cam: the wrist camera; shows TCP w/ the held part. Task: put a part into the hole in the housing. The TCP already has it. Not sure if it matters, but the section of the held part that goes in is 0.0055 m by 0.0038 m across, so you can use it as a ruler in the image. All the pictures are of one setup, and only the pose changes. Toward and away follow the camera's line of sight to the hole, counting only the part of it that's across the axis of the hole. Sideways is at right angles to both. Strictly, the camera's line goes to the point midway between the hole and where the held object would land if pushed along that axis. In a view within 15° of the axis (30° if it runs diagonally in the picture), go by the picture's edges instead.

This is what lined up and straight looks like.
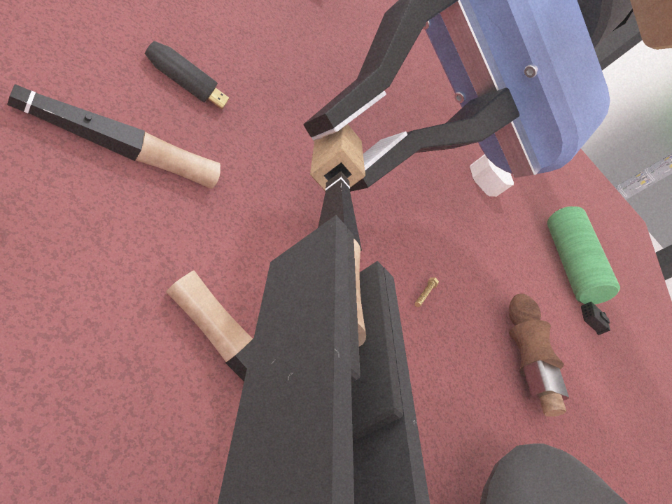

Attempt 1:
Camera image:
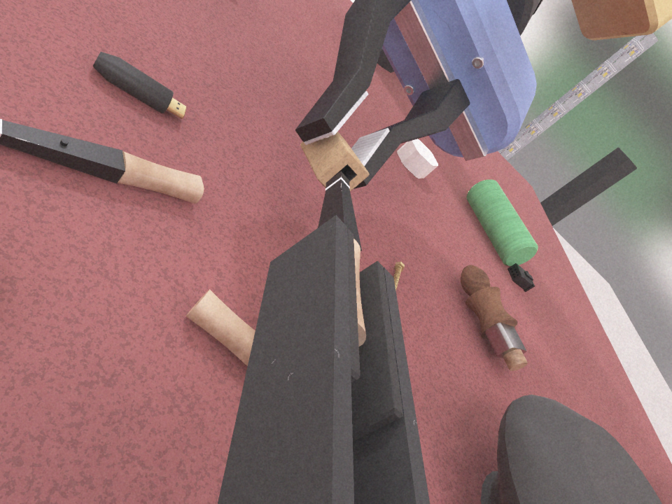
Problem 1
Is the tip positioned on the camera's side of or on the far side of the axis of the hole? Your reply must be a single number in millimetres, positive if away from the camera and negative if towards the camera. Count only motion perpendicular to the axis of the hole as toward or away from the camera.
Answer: -4
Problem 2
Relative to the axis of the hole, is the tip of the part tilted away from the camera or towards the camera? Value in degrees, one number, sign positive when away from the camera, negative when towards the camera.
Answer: 8
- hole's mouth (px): (343, 177)
